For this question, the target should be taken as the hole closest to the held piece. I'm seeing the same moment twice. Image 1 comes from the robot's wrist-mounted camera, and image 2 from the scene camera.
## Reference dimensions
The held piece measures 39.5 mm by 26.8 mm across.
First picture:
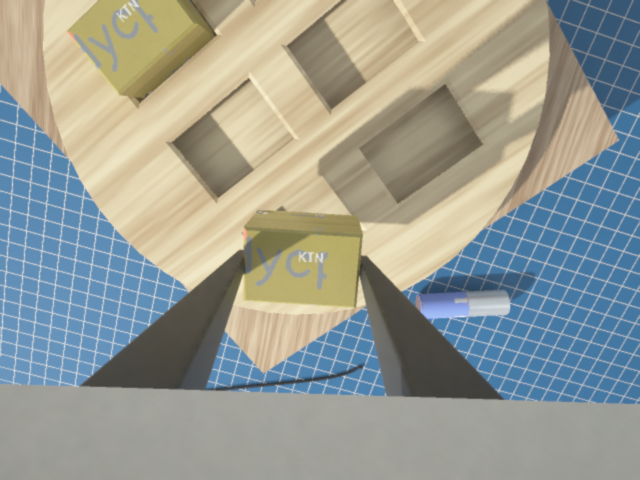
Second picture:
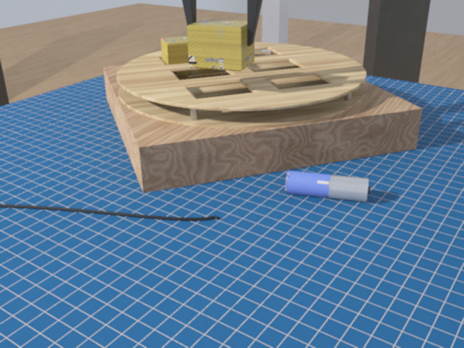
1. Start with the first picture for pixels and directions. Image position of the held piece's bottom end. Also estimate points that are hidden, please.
[306, 244]
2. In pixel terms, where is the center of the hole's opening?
[303, 231]
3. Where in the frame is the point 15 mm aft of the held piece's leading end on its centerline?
[304, 255]
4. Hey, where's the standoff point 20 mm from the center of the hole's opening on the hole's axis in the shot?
[301, 245]
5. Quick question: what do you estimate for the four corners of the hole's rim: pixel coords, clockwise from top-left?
[245, 233], [321, 176], [362, 230], [286, 282]
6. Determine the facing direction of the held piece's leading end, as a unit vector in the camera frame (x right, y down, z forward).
[0.03, -0.28, 0.96]
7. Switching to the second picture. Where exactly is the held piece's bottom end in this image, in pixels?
[222, 65]
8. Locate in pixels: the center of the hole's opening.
[220, 88]
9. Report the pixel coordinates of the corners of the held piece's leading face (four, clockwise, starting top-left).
[190, 67], [205, 59], [252, 63], [240, 71]
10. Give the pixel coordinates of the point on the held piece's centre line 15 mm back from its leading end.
[221, 44]
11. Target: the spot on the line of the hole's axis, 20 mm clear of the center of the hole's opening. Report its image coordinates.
[219, 61]
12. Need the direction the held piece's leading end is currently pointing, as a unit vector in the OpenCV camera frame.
[0.02, 0.91, 0.41]
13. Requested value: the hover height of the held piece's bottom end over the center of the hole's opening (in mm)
17.7
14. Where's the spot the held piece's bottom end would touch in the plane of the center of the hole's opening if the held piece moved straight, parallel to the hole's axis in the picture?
[222, 89]
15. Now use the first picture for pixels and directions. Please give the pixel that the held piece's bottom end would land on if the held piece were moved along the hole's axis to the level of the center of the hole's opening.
[308, 232]
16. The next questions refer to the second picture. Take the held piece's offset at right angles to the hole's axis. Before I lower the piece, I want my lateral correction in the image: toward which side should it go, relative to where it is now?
The left.
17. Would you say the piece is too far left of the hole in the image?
No
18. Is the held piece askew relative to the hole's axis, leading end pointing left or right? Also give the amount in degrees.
0.5° right
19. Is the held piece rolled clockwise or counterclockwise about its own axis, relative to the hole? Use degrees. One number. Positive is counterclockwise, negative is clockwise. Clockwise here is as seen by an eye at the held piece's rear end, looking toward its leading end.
-40.1
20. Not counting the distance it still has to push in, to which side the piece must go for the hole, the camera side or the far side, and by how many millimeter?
To the far side, 1.0 mm.
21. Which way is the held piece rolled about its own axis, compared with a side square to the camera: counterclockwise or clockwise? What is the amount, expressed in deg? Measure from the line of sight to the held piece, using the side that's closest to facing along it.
22.9° clockwise
